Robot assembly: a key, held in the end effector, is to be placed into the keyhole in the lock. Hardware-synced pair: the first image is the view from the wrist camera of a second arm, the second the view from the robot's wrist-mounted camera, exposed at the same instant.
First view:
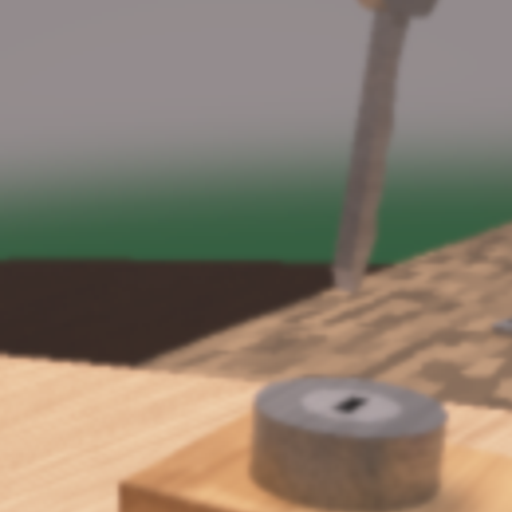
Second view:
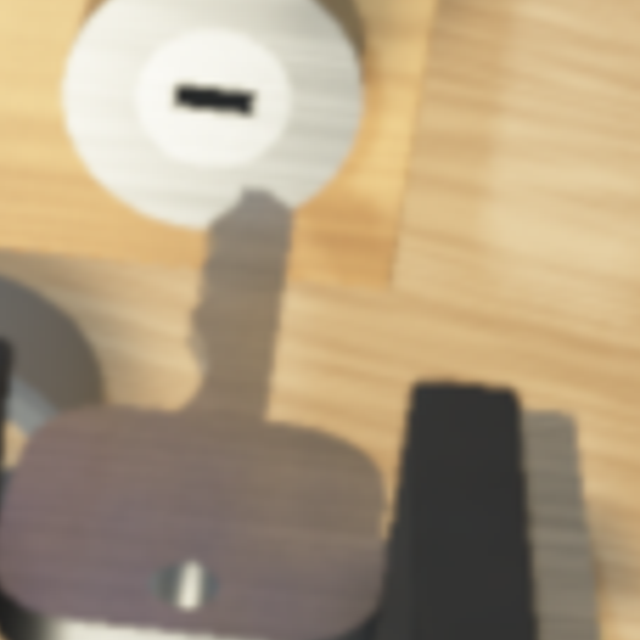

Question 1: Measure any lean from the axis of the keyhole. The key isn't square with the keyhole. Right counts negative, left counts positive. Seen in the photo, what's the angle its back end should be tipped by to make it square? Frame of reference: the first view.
4.7°
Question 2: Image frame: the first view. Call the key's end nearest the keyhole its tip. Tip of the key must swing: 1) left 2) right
2
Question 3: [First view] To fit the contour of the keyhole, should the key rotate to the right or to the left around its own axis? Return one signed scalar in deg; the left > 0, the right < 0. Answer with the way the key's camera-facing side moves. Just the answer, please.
0.8
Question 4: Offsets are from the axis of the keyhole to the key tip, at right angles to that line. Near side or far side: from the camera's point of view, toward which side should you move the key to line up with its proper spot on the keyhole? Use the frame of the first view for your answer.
Far side
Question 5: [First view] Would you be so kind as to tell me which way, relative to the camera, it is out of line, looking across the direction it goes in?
Toward the camera
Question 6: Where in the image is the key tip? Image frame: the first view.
(348, 290)
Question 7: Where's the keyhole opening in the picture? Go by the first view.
(350, 405)
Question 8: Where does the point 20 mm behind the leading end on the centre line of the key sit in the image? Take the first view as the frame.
(375, 126)
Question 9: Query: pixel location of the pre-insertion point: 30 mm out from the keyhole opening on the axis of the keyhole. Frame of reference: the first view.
(371, 168)
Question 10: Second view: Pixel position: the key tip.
(253, 201)
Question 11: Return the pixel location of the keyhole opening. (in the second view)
(213, 98)
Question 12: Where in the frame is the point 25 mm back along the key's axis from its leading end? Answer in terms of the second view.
(224, 368)
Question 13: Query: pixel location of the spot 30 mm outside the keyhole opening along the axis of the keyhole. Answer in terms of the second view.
(184, 300)
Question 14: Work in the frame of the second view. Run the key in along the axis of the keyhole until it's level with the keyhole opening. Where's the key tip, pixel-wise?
(264, 104)
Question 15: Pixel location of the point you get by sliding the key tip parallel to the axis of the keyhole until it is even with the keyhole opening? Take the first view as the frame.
(338, 413)
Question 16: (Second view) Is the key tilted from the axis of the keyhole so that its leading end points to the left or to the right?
Right
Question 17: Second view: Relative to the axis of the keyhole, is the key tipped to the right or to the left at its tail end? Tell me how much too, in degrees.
1.9° left
